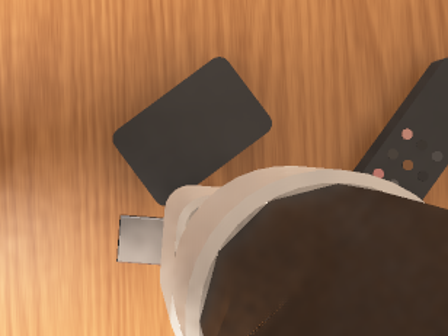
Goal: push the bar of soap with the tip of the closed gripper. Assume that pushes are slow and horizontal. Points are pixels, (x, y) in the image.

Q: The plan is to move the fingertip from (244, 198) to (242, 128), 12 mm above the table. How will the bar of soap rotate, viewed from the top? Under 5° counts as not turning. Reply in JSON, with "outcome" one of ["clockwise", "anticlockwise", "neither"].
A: {"outcome": "anticlockwise"}
